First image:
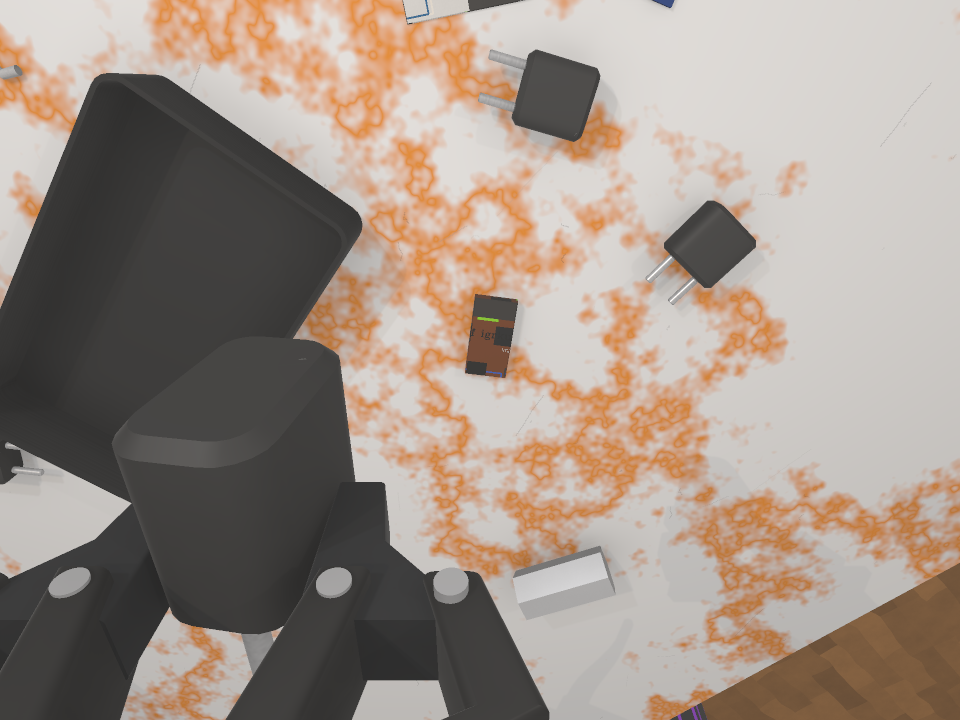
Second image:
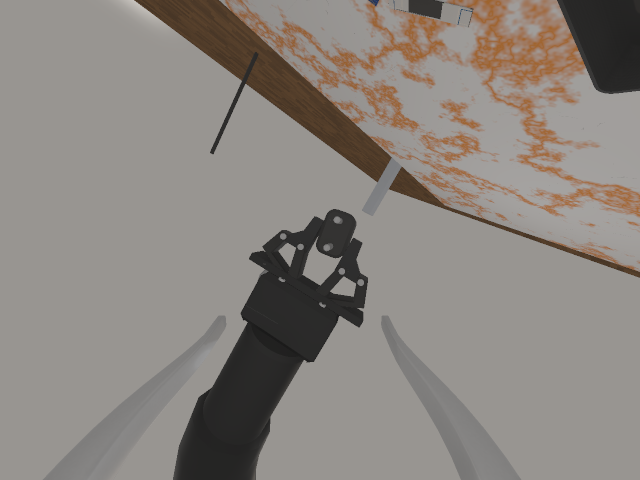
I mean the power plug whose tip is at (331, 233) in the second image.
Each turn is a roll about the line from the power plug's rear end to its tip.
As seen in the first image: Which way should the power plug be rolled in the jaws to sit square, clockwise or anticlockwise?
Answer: Anticlockwise
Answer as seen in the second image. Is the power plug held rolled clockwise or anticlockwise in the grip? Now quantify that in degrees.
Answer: 9° anticlockwise
